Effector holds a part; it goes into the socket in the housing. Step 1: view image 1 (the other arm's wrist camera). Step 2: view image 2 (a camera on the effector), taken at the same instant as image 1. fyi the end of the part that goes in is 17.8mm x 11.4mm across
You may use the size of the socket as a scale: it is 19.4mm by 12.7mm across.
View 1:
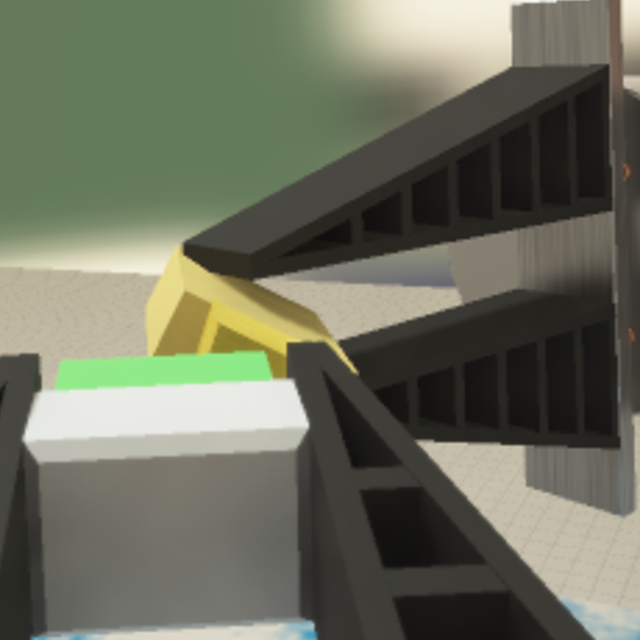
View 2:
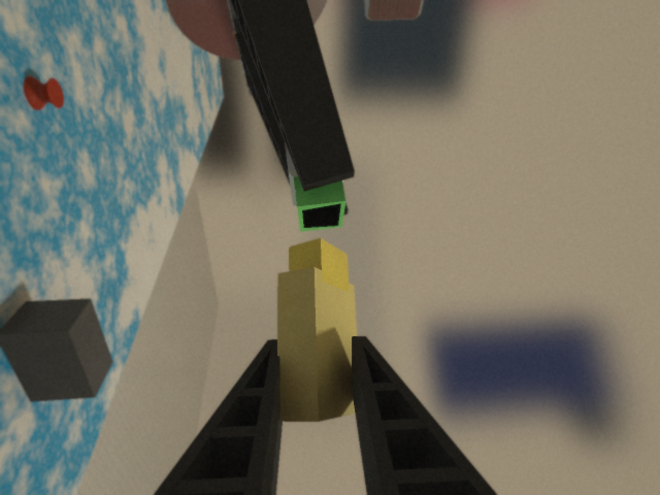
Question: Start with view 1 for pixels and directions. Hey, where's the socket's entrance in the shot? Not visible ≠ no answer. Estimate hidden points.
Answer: [165, 423]
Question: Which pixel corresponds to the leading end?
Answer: [260, 391]
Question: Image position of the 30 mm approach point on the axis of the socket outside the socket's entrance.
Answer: [161, 330]
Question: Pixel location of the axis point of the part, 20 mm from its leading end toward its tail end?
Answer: [245, 349]
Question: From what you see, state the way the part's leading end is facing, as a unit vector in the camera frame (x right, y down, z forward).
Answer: [0.04, 0.02, -1.00]
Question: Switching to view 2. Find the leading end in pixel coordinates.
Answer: [317, 249]
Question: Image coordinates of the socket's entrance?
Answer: [321, 217]
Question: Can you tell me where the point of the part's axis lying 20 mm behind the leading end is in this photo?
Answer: [319, 315]
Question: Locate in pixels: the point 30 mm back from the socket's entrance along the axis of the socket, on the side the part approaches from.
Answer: [333, 303]
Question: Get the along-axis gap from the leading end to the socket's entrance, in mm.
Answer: 15.2
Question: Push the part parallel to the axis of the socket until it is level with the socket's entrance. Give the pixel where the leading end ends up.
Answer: [311, 203]
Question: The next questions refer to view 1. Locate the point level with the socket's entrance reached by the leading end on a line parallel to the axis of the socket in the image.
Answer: [275, 446]
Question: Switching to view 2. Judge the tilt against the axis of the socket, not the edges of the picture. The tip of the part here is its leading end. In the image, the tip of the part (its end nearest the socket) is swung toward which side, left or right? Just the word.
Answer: right
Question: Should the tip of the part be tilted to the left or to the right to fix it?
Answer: The tip should be tilted to the left.
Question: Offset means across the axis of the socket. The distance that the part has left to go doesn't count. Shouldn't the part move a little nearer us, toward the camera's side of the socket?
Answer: No
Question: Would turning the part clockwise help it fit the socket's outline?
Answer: Yes.
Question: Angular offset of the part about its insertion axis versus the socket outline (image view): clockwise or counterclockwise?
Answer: counterclockwise
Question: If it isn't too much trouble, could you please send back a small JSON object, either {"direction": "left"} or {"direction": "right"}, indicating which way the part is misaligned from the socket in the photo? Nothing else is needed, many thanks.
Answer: {"direction": "left"}
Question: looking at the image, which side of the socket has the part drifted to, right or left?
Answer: left
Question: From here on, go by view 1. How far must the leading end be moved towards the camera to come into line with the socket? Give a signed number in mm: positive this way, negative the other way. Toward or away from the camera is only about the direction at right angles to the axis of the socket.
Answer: +4.7
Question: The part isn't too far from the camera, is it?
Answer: Yes, it is.
